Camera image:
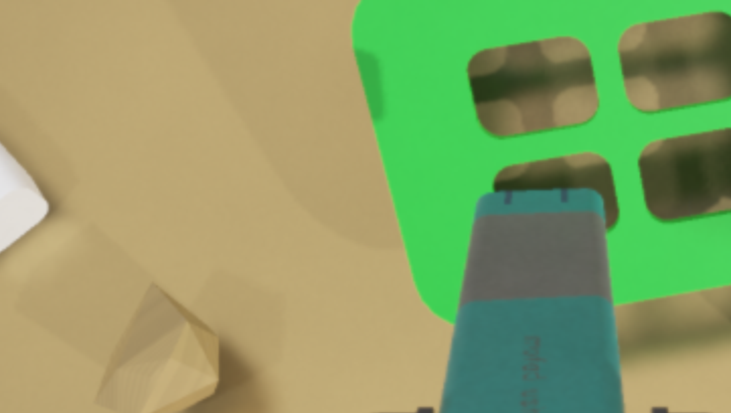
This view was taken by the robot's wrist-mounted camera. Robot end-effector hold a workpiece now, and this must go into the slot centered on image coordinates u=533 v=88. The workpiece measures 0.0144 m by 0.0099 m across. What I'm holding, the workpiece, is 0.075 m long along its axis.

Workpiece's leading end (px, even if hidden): (541, 228)
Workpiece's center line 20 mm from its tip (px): (539, 295)
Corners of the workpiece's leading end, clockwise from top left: (484, 197), (594, 193), (596, 258), (489, 263)
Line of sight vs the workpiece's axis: 19.7°
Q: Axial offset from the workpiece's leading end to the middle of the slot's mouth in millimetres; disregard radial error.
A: Can't tell exactly from nearly end-on: about 36 to 56 mm. A look from the side would help.
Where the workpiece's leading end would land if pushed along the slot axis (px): (544, 130)
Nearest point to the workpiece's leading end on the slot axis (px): (527, 176)
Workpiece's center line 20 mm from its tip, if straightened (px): (539, 295)
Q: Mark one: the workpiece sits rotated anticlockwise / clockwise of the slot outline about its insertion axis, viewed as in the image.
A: clockwise
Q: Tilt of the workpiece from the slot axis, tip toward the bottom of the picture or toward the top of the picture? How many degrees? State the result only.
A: 0.0°
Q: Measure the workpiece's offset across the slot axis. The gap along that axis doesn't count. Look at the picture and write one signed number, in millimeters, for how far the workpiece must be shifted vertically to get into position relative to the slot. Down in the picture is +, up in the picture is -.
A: -6.3 mm
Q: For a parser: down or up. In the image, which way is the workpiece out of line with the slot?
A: down
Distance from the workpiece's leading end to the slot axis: 6.4 mm
